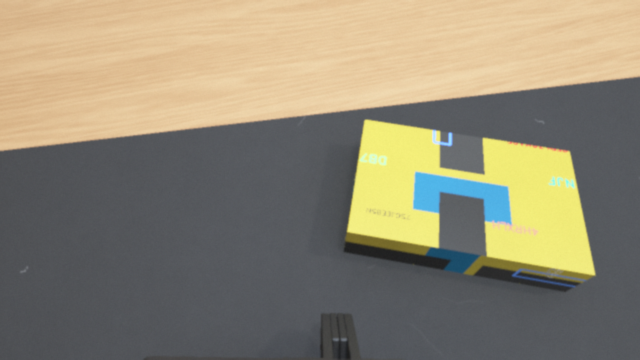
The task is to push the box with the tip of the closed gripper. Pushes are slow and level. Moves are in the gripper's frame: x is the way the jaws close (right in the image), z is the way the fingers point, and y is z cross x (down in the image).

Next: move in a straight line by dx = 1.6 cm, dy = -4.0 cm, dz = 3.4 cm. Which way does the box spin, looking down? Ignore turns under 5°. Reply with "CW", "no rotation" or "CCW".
CW
